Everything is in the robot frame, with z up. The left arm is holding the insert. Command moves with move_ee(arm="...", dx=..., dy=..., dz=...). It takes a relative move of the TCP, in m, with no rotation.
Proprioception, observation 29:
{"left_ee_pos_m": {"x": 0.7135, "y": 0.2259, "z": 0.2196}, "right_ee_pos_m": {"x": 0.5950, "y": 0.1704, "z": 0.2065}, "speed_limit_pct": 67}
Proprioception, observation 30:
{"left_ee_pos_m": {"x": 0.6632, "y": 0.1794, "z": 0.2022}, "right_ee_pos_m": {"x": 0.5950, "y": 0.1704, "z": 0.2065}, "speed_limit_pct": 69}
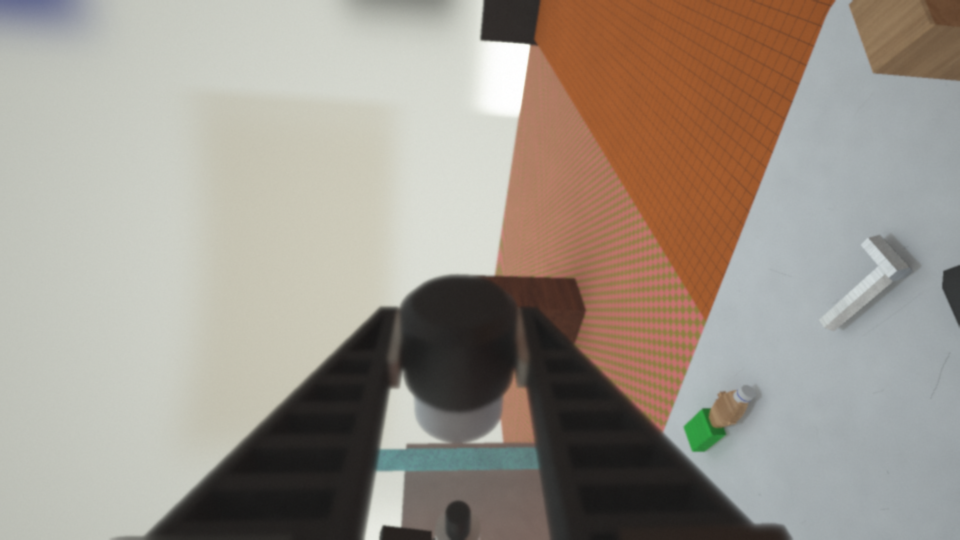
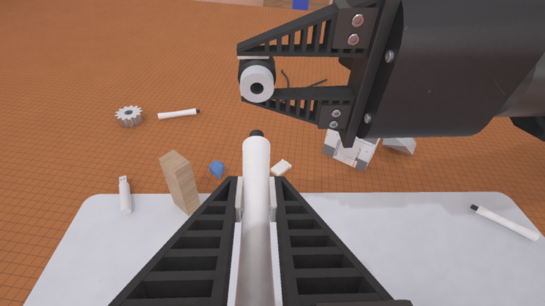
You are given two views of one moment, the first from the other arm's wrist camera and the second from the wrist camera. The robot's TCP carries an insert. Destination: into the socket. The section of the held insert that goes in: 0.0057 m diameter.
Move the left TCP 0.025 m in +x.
move_ee(arm="left", dx=0.0250, dy=0.0000, dz=0.0000)
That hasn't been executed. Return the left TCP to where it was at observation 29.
move_ee(arm="left", dx=0.0503, dy=0.0465, dz=0.0174)
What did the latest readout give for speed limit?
69%
